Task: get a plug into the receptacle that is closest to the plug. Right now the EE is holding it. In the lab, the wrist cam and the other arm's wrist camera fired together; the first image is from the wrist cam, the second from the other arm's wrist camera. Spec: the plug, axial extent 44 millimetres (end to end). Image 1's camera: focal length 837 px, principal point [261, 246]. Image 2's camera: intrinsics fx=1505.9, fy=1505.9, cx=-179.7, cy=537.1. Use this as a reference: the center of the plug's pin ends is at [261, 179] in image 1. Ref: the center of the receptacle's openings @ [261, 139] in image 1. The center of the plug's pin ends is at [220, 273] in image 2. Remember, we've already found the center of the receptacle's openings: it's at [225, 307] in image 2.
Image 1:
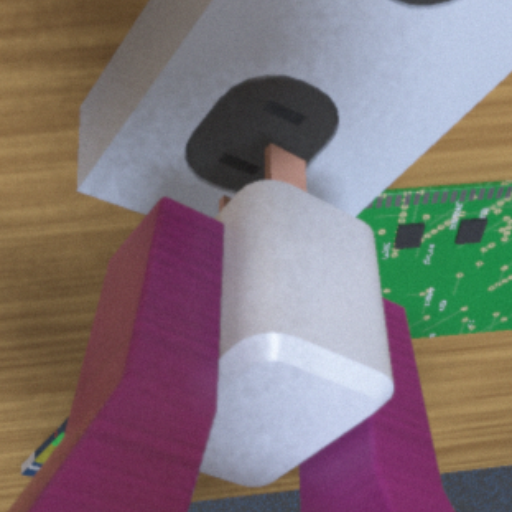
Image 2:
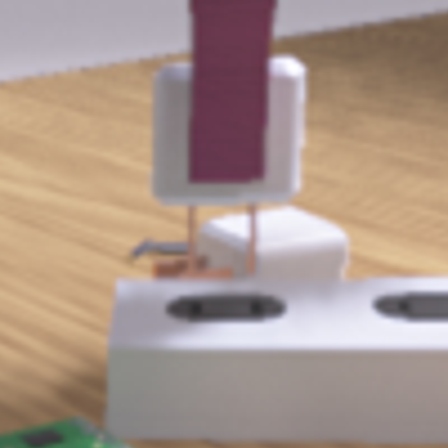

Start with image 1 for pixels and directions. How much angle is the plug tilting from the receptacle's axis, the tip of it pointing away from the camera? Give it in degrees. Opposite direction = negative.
4

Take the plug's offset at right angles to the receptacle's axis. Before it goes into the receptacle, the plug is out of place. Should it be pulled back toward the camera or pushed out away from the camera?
Pulled back

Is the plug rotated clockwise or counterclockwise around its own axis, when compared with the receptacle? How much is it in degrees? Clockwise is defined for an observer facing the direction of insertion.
0°

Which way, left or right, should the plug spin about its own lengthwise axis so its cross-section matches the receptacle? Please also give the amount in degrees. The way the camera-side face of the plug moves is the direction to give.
0°

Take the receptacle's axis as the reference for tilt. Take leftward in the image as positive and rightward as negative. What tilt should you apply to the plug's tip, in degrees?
6°

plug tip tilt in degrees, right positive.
6

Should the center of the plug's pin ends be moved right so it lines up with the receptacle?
yes
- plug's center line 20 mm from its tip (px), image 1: [261, 278]
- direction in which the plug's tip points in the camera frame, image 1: [0.00, -0.74, 0.68]
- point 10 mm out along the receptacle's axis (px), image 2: [227, 263]
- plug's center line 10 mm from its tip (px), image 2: [222, 227]
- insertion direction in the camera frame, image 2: [0.08, 0.90, 0.44]
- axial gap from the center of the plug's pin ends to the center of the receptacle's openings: 7.6 mm
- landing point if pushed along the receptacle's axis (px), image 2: [219, 307]
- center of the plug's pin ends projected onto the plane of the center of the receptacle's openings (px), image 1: [255, 144]

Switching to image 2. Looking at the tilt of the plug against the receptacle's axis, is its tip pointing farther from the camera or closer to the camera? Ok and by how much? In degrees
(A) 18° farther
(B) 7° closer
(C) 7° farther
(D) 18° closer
B

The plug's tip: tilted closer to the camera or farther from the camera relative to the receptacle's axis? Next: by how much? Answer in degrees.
7° closer

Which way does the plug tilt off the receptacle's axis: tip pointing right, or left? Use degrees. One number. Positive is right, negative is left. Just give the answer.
0
